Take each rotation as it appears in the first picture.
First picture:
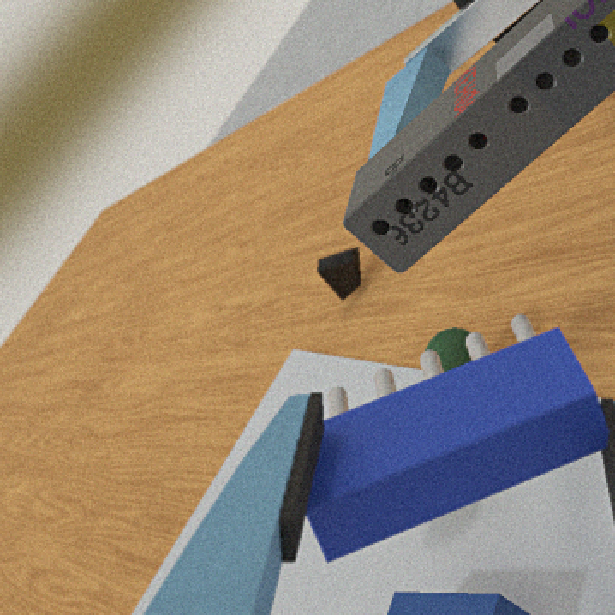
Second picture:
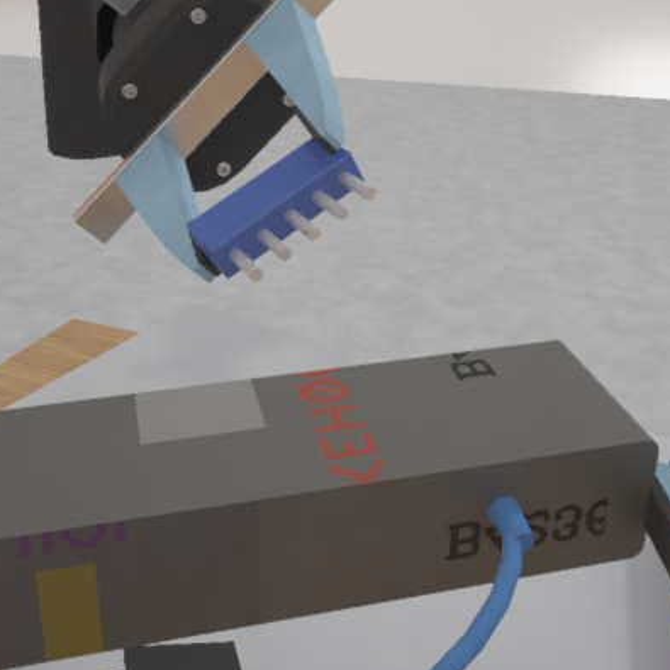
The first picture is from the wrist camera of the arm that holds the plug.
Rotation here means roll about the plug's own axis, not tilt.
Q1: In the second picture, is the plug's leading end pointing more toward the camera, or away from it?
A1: Toward
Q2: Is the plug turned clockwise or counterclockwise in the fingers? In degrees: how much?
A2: Counterclockwise, 19°
